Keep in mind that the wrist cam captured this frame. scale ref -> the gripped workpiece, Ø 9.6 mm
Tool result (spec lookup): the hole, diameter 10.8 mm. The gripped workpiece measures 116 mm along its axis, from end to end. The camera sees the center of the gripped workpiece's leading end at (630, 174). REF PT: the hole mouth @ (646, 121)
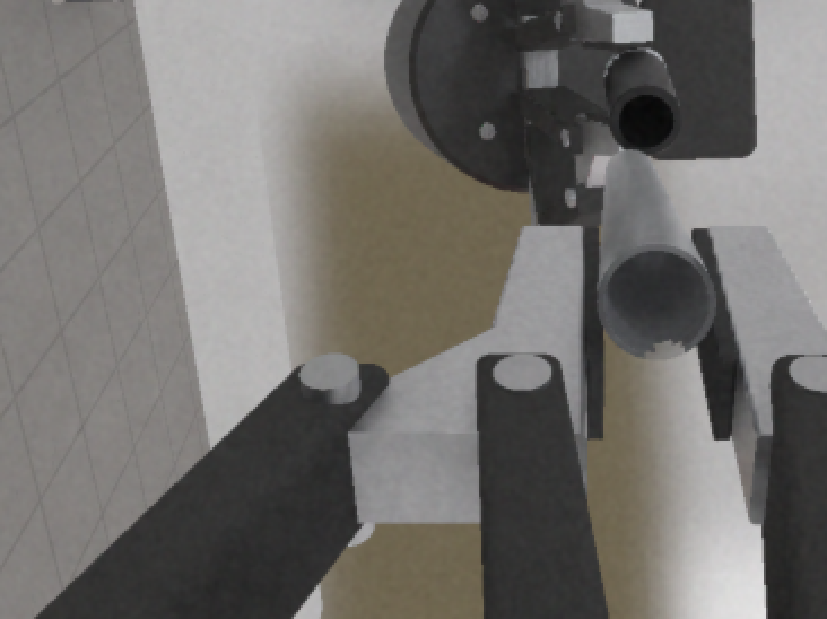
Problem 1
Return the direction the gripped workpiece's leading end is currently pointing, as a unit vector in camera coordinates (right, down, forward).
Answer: [0.05, -0.07, 1.00]
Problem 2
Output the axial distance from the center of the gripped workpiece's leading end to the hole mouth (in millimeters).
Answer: 5.5 mm
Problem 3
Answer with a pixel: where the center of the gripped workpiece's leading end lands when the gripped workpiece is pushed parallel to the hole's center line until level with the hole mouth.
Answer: (628, 165)
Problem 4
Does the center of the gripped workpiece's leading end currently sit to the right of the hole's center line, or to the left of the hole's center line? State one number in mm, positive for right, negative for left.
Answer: -5.0
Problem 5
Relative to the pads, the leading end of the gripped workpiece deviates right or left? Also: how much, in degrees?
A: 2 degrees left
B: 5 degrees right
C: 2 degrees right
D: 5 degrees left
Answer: C
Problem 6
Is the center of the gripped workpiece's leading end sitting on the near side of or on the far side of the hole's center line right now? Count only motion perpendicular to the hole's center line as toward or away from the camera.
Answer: Far side
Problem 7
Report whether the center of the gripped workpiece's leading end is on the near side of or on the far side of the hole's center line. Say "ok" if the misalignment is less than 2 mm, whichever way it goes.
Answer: Far side
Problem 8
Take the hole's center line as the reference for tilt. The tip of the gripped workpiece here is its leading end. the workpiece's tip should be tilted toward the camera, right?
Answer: yes
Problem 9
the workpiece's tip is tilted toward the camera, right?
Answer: no
